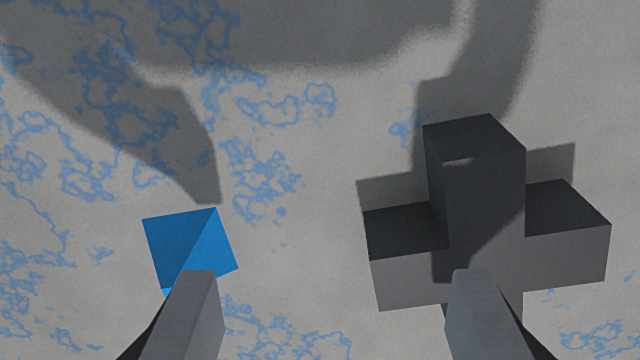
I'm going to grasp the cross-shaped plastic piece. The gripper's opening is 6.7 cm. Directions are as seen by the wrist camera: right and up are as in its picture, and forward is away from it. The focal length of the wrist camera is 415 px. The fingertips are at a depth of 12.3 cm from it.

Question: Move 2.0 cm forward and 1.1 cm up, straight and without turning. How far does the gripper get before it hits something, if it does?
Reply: About 1.6 cm

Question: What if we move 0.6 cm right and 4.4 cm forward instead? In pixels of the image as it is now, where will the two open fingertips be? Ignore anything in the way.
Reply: [261, 269] and [427, 268]

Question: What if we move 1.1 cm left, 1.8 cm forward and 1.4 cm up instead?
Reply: [201, 245] and [399, 243]

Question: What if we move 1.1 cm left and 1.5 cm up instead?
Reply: [183, 251] and [410, 250]
